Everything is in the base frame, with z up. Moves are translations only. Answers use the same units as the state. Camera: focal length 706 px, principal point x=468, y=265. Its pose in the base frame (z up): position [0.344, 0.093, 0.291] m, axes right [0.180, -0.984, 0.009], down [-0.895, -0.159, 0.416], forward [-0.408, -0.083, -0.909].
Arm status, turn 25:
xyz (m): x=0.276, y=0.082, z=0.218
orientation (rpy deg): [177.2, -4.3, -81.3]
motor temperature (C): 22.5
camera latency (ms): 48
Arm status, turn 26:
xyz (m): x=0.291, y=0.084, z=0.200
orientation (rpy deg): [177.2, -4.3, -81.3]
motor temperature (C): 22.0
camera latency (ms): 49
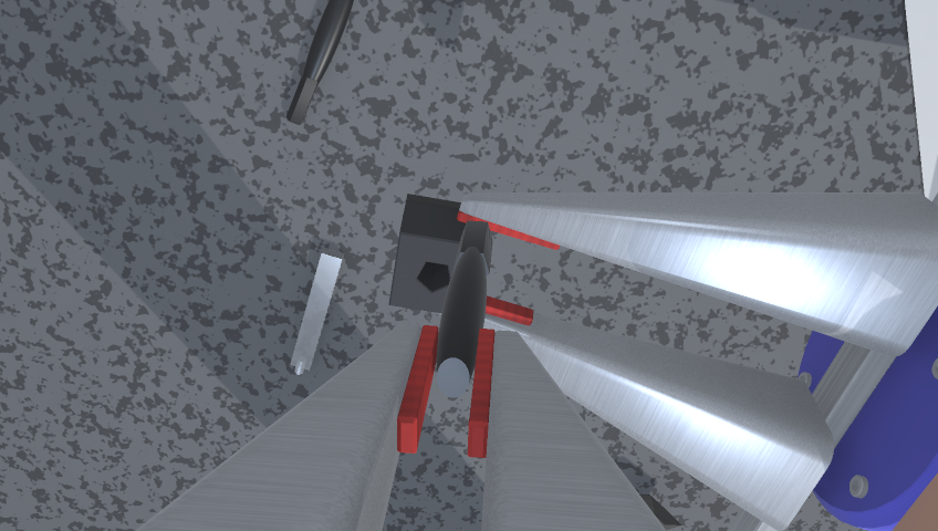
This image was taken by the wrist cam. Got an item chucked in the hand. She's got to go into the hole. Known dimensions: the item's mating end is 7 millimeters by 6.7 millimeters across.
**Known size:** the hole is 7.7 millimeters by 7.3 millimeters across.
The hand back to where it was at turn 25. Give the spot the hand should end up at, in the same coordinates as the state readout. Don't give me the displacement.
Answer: x=0.276, y=0.082, z=0.218
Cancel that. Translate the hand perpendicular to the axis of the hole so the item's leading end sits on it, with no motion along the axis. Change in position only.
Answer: x=-0.012, y=0.007, z=-0.001
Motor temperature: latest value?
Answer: 22.0 C
